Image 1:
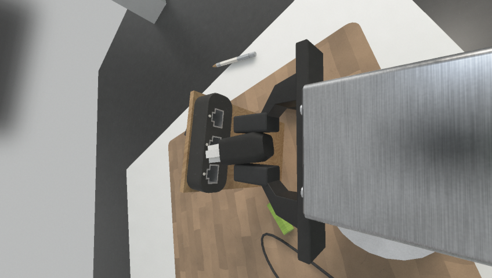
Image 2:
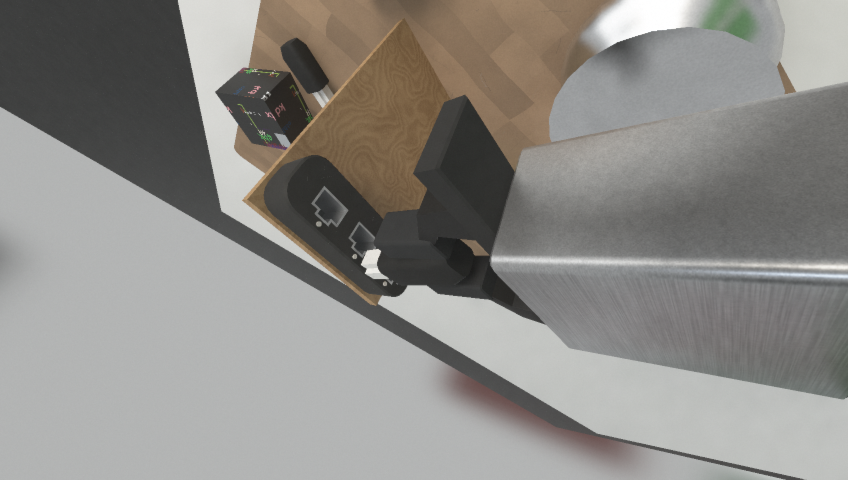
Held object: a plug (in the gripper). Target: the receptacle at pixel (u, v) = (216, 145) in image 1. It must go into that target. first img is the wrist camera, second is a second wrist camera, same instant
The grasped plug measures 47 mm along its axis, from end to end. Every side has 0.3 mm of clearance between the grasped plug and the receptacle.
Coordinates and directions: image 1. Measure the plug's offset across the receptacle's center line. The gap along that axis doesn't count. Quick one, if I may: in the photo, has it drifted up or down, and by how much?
Down, 6 mm
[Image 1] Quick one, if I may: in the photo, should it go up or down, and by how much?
Up, 6 mm
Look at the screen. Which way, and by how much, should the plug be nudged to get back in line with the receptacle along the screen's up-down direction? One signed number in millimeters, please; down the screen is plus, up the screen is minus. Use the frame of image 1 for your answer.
-6 mm
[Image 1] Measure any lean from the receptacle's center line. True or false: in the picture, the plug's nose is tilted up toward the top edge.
False
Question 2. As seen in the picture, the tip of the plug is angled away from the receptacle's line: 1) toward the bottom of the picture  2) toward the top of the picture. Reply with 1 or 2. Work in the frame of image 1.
1
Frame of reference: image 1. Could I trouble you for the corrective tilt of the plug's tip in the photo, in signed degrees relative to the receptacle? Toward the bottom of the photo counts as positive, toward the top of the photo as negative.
-7.8°
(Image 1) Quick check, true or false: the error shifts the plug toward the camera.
True
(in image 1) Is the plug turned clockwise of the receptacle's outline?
No.
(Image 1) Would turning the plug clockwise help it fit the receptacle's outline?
Yes.
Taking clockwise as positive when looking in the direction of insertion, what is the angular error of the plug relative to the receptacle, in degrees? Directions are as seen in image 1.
-6.9°
